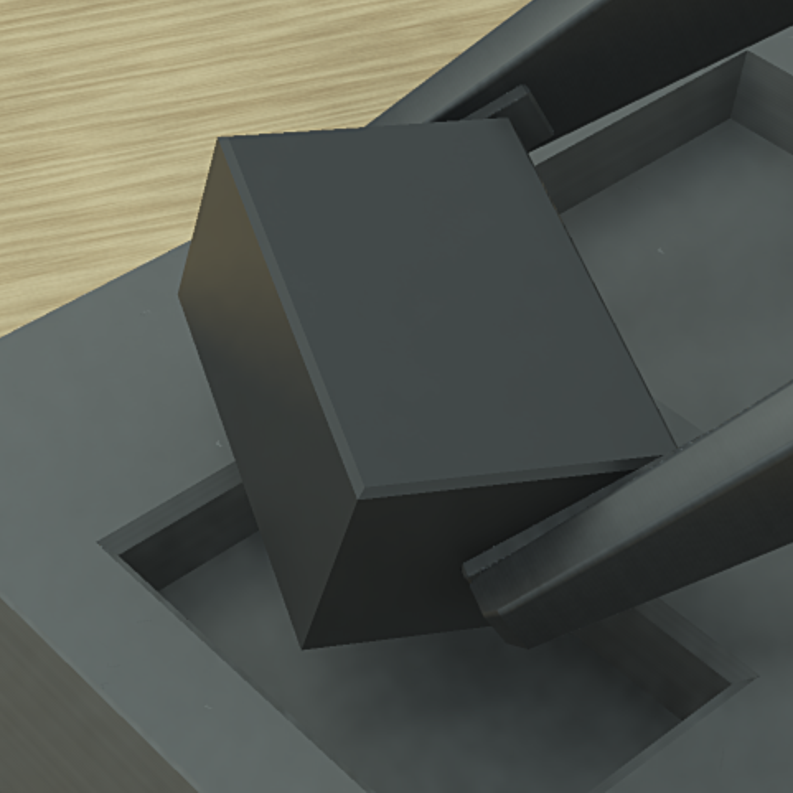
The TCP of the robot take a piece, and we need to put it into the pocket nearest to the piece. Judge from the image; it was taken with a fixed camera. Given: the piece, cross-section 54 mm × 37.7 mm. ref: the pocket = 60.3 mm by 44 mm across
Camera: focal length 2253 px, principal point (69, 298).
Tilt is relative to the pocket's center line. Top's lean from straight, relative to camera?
5° toward the camera.
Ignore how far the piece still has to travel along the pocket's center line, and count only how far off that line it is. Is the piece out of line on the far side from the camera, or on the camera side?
On the far side from the camera, 14 mm.
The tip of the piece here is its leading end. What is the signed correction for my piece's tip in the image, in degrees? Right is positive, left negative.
8°
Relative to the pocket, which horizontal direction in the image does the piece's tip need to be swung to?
Right
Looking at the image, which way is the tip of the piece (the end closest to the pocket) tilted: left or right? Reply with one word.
left
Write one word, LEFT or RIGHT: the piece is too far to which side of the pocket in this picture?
LEFT
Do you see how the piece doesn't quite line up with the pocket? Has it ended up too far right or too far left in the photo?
It's ended up too far left.
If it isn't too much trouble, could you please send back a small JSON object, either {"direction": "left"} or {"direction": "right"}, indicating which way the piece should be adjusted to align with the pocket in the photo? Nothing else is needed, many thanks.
{"direction": "right"}
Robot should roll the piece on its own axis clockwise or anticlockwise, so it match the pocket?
anticlockwise
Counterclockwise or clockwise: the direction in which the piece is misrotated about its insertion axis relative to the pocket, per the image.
clockwise
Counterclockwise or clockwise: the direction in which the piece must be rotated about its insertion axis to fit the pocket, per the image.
counterclockwise
